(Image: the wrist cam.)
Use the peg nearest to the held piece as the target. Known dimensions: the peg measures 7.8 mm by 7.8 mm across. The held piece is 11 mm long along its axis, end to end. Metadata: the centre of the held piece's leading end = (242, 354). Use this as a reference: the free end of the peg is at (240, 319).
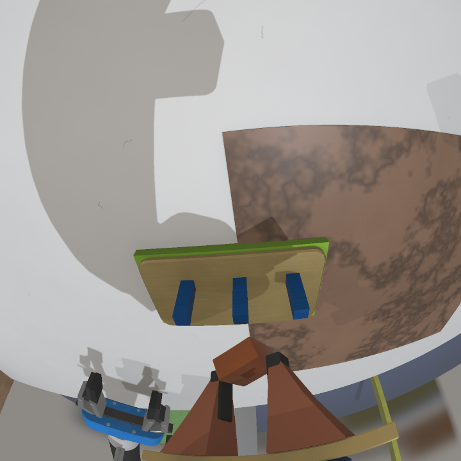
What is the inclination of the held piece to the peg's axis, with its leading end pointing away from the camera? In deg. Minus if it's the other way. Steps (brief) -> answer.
Leading end at (242, 354)
10 mm back along its center line: (250, 370)
If it were straight, that would be at (243, 372)
The difference has a component of 0.1 px towards the camera
At about 0.82 px/mm, that's 0.1 / 0.82 = 0.1 mm
Its rear end leans asin(0.1 / 10) = 1° that way, so its leading end points away from the camera
So: 1

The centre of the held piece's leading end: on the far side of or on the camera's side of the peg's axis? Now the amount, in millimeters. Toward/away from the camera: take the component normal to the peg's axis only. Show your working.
Leading end at (242, 354), peg at (240, 319)
Gap along the axis ≈ 15.1 mm
Pushed straight on, it lands at (242, 329)
Its miss has a component of 9.8 px away from the camera
Scale that way ≈ 1.09 px/mm
Offset = 9.8 / 1.09 = 9.0 mm
So: far side, 9.0 mm

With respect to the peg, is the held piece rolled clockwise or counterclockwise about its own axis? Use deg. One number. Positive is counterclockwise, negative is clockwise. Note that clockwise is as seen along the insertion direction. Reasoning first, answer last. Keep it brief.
Across its leading end, its midline runs from (225, 364) to (261, 342)
Matched to the peg, that would run from (220, 361) to (264, 346)
So it's rolled about 30° counterclockwise
So: 30

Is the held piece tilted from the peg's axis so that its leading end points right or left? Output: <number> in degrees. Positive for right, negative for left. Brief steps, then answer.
Leading end at (242, 354)
10 mm back along its center line: (250, 370)
If it were straight, that would be at (243, 372)
The difference has a component of 6.9 px right
At about 2.17 px/mm, that's 6.9 / 2.17 = 3.2 mm
Its rear end leans asin(3.2 / 10) = 19° that way, so its leading end points left
So: -19
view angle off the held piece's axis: 63 degrees
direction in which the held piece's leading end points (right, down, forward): [-0.30, -0.49, 0.82]
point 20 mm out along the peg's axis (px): (241, 354)
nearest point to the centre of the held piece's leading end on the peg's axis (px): (241, 345)
